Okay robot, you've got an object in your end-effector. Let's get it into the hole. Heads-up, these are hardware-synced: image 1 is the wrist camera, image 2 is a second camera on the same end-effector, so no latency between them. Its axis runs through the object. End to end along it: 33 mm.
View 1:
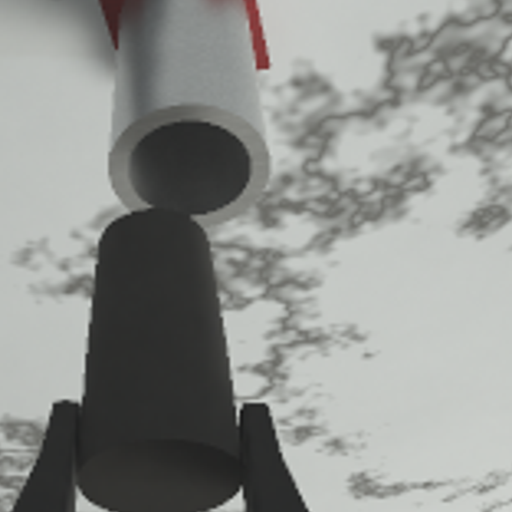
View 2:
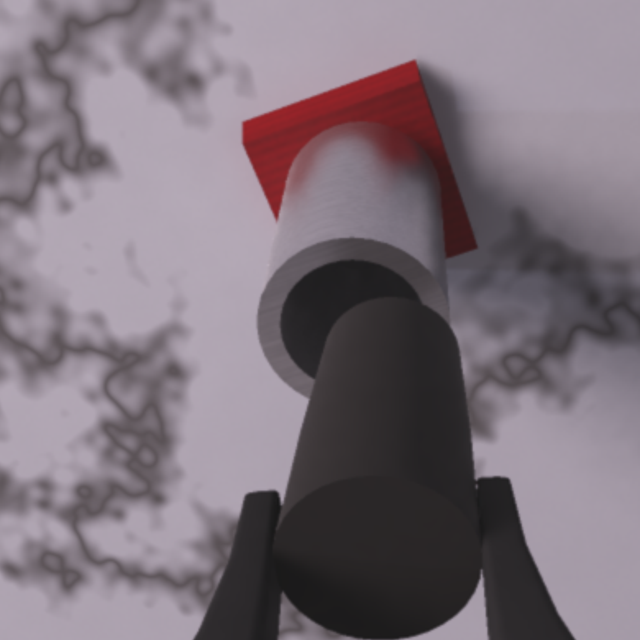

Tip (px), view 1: (154, 249)
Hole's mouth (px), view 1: (189, 170)
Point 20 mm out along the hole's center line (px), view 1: (193, 282)
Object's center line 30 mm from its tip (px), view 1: (160, 459)
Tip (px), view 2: (392, 358)
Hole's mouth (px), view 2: (353, 327)
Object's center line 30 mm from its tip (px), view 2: (378, 540)
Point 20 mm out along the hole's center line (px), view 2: (346, 422)
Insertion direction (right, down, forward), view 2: [0.02, -0.53, 0.85]
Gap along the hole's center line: 12 mm
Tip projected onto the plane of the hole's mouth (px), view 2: (392, 303)
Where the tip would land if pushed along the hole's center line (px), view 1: (154, 184)
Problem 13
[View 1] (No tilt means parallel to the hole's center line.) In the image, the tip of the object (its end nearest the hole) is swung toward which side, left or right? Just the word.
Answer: left
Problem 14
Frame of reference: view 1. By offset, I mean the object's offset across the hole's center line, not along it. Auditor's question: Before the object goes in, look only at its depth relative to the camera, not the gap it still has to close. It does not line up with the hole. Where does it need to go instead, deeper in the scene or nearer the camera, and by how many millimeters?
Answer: Nearer the camera, 2 mm
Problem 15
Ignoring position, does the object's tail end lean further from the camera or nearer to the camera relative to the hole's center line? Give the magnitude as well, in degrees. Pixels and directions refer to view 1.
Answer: 0°
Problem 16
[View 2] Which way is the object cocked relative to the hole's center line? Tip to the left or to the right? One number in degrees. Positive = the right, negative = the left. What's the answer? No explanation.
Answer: 2
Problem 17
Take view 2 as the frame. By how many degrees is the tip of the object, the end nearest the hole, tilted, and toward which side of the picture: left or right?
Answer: 2° to the right
